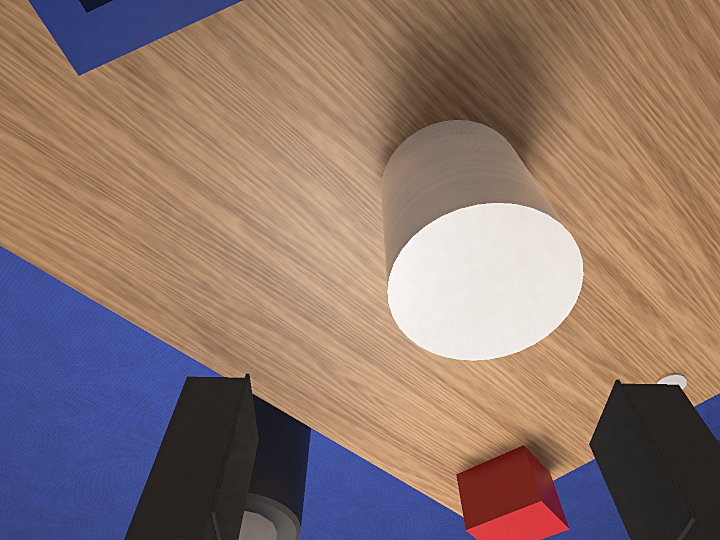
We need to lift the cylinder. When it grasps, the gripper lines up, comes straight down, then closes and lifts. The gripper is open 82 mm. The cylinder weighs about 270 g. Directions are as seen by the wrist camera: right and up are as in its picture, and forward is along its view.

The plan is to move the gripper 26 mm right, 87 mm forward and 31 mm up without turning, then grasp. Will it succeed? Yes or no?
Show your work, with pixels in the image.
Open fingertips: (363, 272) and (565, 276)
Their height above the table: 57 mm
Way in: clear.
The fingers overlap it by 26 mm from their tips.
Width at the pads: 67 mm
Once gripped, the pads press on it head-on.
Weight: about 270 g
Center of mass: (464, 231), 11 mm horizontally from the middle of where it's gripped
The pads can hold that.
Answer: Yes

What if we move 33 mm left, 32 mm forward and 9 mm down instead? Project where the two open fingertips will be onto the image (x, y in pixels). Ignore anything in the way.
(164, 407) and (439, 411)

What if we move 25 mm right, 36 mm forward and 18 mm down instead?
(359, 435) and (626, 439)
